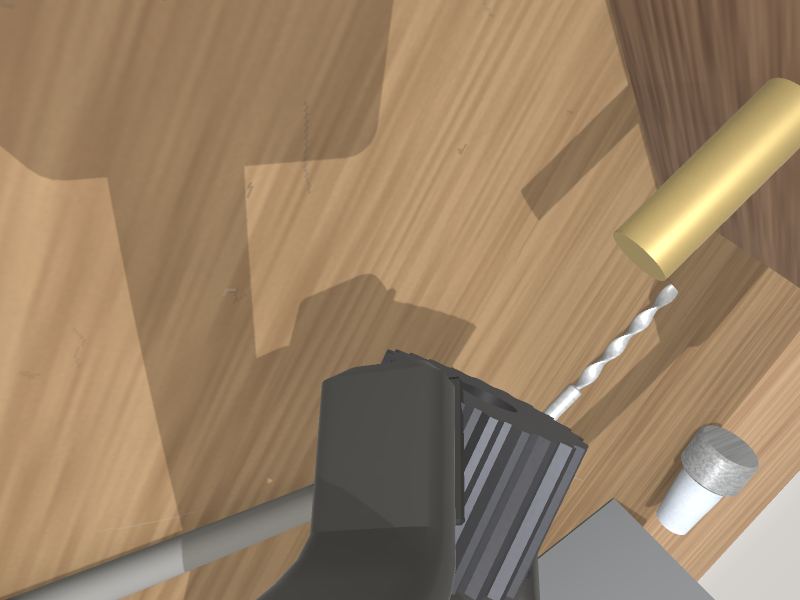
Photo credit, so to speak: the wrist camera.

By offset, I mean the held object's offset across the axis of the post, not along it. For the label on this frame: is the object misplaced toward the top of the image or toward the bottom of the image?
Top
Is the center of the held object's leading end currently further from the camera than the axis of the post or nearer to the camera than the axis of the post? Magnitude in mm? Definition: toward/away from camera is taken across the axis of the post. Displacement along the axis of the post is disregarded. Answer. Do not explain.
further, 2.3 mm
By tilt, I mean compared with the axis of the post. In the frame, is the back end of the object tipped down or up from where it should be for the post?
down
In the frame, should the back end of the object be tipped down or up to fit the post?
up
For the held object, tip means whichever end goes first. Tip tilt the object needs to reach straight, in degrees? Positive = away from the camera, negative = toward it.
+7°
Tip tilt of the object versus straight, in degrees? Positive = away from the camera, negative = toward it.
-7°
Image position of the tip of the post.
(638, 256)
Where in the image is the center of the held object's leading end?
(486, 396)
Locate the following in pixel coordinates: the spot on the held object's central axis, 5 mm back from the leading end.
(469, 432)
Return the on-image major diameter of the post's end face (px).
70 px
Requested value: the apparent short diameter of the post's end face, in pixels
16 px
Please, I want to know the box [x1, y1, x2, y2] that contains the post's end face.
[613, 232, 665, 281]
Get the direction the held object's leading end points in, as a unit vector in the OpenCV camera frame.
[0.41, -0.91, -0.07]
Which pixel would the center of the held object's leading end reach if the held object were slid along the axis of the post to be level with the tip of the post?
(630, 254)
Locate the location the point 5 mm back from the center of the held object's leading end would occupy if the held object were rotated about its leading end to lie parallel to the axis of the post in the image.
(457, 424)
